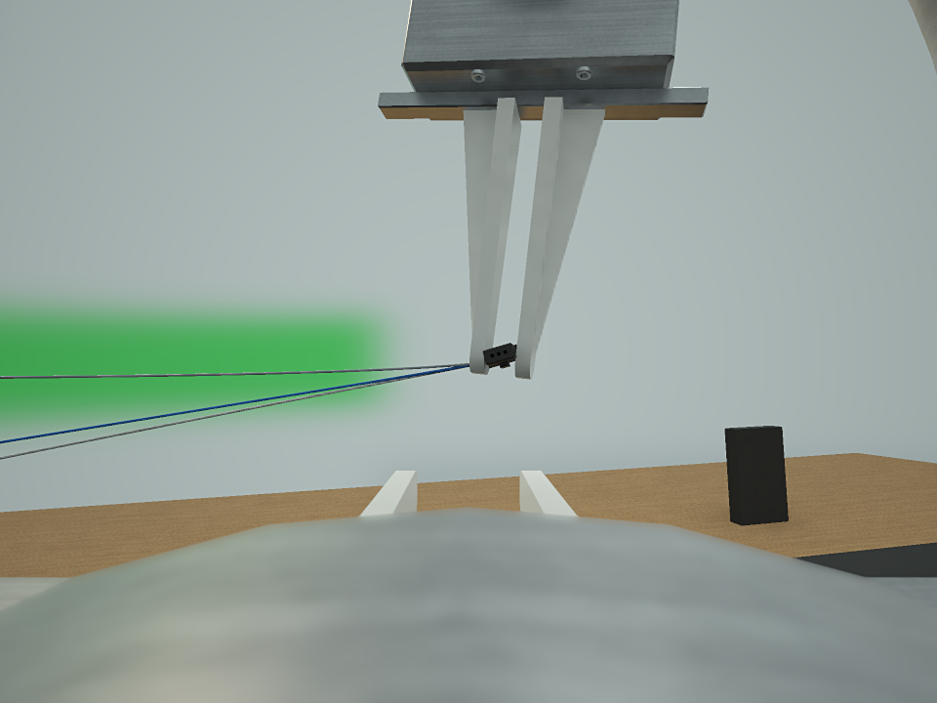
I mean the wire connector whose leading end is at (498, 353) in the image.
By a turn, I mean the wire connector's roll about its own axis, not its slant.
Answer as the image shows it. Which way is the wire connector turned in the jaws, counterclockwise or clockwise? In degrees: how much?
21.5° counterclockwise

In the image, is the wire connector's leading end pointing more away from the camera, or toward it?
toward

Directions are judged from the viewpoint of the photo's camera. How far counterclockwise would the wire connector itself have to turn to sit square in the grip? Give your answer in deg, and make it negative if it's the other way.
-21.5

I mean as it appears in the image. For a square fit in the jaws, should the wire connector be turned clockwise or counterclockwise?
clockwise

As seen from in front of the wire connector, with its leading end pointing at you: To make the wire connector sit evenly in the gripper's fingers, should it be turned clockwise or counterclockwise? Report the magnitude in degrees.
21.5° clockwise
